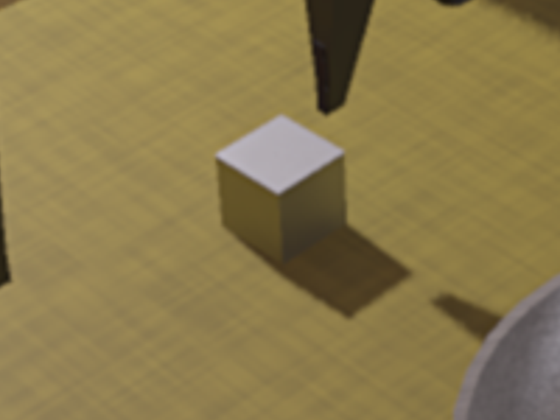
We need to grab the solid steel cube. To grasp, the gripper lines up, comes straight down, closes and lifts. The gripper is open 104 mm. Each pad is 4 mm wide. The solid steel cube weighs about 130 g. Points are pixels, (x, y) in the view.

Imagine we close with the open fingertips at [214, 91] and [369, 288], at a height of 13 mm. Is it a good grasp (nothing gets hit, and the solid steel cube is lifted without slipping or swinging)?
Yes.
